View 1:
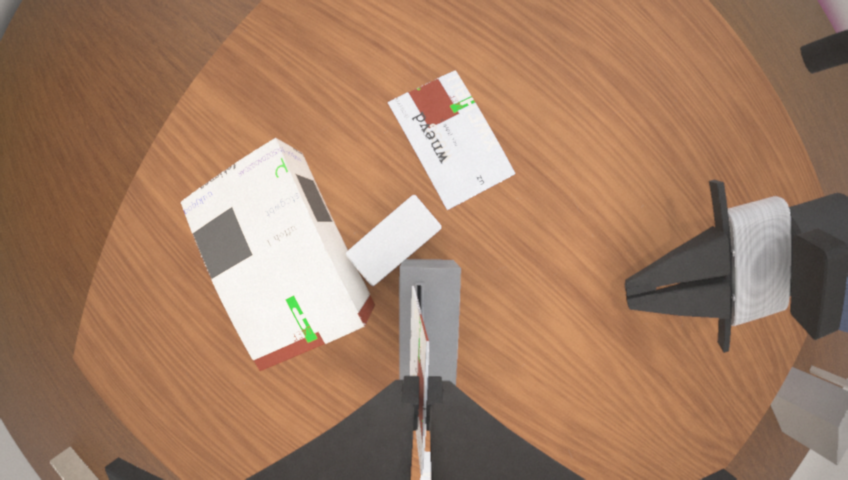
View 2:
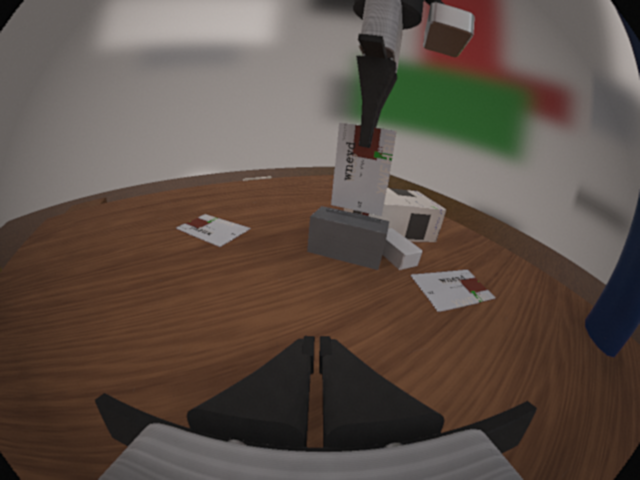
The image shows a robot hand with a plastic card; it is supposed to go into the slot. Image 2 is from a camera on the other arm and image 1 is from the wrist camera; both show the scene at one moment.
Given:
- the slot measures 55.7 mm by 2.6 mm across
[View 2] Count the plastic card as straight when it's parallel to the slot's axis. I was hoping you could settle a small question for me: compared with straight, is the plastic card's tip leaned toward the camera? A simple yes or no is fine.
No
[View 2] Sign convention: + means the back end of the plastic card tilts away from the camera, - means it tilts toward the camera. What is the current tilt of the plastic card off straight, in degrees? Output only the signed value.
-4
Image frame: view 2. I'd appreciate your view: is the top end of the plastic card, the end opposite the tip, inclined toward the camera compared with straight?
Yes
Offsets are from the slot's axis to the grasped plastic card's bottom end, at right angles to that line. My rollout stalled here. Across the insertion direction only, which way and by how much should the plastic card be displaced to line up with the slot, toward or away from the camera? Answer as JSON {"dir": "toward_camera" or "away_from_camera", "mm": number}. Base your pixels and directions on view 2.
{"dir": "toward_camera", "mm": 3.8}
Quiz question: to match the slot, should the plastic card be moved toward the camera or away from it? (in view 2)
Toward it
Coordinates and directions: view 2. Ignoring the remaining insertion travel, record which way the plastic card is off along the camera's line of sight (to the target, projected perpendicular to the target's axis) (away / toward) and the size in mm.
Away, 3.8 mm
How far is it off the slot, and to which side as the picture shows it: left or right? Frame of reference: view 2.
1.4 mm to the right
